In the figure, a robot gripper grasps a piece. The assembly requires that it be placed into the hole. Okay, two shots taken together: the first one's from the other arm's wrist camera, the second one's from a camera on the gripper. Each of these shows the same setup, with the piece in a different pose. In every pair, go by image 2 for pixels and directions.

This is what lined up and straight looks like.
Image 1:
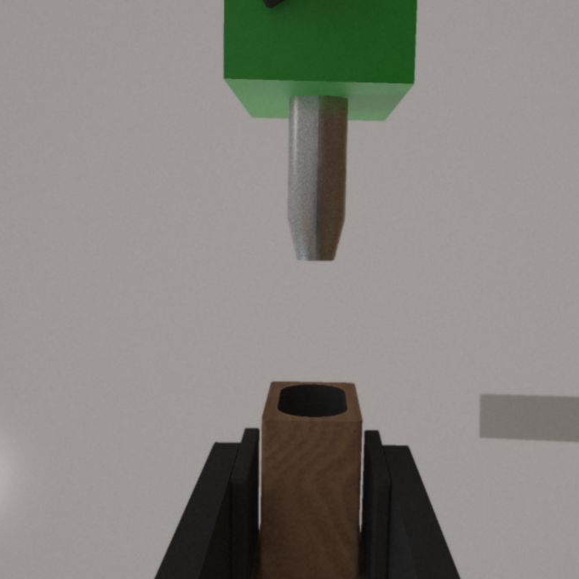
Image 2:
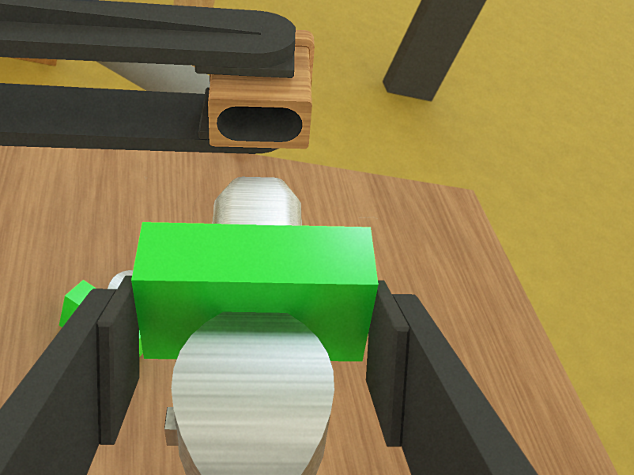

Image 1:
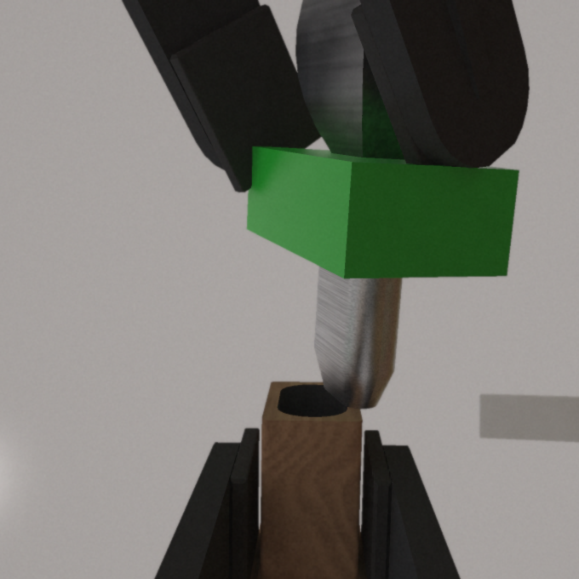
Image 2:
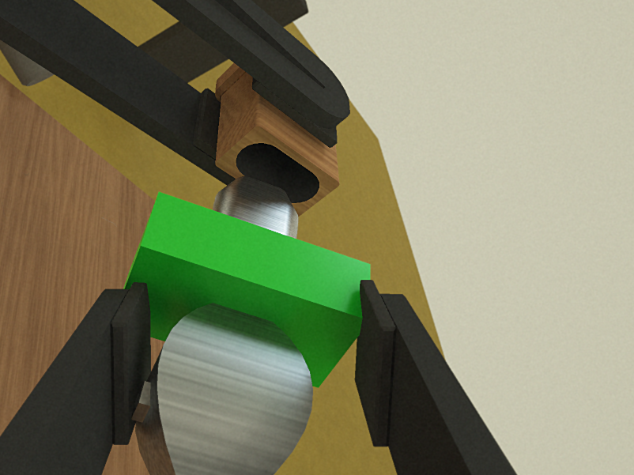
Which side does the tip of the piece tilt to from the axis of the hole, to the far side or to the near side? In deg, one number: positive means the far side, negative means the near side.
+2
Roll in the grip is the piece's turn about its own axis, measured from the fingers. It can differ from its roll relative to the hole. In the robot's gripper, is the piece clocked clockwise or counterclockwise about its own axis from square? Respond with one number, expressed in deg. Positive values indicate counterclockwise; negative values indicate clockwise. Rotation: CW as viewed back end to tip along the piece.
-19
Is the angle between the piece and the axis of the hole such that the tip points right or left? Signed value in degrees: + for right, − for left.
+6
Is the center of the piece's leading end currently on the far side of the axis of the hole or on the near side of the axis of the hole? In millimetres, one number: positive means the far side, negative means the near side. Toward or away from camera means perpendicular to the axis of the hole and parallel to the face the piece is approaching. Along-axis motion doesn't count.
+4.2
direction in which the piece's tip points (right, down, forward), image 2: [0.08, -0.66, 0.75]

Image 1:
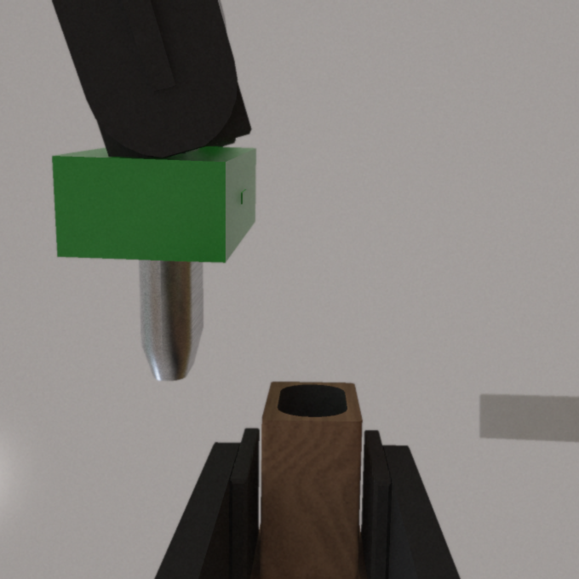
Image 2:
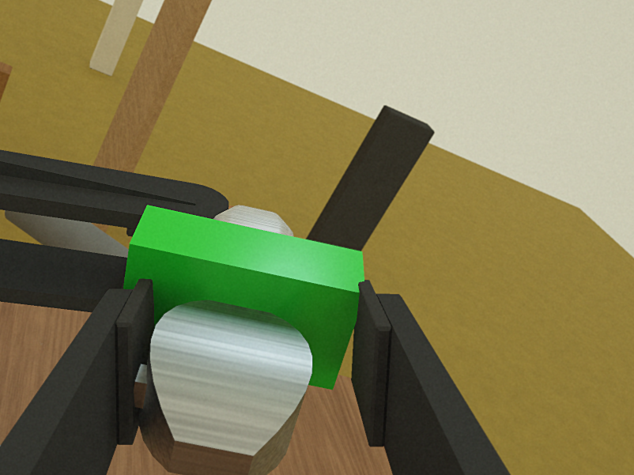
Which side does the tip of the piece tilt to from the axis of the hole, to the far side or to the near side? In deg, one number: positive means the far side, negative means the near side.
0
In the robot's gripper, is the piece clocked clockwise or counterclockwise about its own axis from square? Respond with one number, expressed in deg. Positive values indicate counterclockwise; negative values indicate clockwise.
-10
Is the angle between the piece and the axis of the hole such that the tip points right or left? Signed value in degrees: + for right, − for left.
+7
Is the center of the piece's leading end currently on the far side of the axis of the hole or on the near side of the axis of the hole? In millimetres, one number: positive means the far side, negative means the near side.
-21.1
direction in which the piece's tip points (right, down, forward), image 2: [0.04, -0.48, 0.88]
